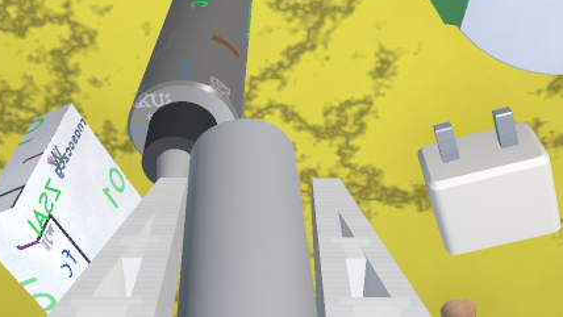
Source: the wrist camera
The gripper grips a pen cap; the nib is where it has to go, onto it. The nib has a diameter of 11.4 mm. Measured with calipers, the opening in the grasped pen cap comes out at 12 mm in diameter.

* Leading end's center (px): [242, 157]
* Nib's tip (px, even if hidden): [169, 190]
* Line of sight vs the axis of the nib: 44°

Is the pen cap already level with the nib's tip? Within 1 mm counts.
Yes
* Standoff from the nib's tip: 0.8 mm
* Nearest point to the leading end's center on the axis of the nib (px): [168, 194]
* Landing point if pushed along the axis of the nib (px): [243, 153]
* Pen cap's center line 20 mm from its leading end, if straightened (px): [232, 290]

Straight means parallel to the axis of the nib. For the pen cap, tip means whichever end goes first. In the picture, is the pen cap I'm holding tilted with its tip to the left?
Yes

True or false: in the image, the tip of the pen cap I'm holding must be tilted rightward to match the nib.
True

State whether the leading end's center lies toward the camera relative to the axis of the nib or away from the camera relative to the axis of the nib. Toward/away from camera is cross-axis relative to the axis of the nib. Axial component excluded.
Toward

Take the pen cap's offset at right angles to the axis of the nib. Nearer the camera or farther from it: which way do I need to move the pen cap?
Farther from it.

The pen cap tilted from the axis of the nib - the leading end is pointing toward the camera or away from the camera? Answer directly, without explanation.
Toward

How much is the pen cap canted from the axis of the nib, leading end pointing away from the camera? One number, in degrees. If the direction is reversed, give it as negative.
-3

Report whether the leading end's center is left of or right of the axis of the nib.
Right

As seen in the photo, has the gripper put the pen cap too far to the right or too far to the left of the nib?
It has put it too far to the right.

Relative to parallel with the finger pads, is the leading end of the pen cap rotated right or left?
Left
